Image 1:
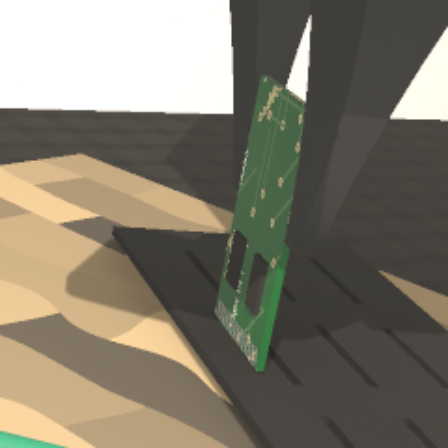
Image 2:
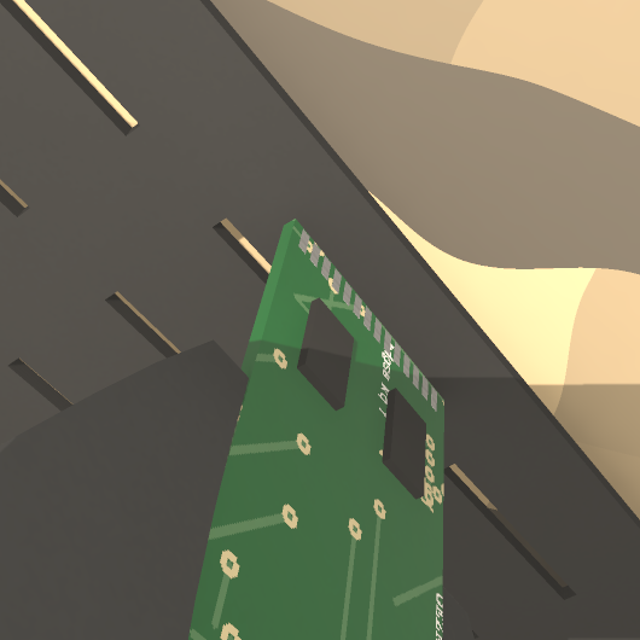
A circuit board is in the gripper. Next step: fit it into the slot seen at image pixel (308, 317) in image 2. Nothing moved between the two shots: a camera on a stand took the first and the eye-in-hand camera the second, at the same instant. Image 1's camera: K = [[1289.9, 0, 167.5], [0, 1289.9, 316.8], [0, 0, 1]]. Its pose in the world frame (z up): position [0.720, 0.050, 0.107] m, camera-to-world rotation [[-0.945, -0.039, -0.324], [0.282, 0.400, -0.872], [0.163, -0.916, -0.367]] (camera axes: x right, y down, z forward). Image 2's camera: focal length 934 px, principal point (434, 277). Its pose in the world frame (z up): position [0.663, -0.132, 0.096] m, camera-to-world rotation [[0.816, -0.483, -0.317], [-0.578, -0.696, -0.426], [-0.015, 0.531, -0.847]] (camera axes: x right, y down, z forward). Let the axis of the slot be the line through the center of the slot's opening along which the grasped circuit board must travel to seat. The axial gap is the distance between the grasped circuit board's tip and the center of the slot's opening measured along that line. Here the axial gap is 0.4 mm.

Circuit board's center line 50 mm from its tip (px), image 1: (286, 105)
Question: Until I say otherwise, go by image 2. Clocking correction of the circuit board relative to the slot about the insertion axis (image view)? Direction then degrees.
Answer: CCW 3 deg
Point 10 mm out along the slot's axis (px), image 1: (280, 307)
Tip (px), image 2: (369, 317)
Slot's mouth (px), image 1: (270, 351)
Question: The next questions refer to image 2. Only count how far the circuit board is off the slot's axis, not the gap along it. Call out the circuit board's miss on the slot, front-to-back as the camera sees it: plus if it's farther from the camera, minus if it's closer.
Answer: -1.9 mm
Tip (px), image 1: (237, 341)
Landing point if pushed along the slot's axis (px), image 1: (237, 343)
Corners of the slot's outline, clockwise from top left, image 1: (241, 321), (250, 321), (303, 385), (293, 385)
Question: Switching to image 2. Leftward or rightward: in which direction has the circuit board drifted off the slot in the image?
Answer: Rightward
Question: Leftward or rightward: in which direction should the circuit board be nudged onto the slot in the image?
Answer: Leftward
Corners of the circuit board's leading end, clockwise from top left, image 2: (284, 224), (295, 217), (444, 399), (433, 404)
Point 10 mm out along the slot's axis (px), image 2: (296, 370)
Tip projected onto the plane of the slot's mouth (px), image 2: (369, 315)
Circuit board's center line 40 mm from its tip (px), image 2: (332, 606)
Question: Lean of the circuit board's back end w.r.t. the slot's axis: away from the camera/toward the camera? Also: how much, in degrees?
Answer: Away, 1 deg
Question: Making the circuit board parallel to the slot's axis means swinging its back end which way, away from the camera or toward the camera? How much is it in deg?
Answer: Toward, 1 deg
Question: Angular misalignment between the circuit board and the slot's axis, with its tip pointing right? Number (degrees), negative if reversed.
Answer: 0
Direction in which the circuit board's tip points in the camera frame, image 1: [-0.17, 0.92, 0.35]
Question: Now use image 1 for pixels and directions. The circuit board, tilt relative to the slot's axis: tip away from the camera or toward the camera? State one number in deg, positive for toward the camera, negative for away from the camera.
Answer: 1
